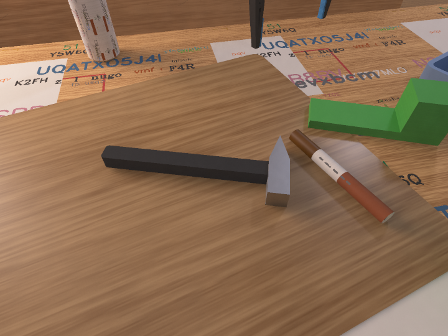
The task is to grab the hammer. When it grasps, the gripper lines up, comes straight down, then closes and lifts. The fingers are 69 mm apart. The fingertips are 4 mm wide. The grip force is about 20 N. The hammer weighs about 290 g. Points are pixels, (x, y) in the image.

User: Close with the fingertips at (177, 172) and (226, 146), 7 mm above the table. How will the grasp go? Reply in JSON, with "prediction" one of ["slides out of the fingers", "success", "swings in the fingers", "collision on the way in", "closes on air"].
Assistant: {"prediction": "swings in the fingers"}
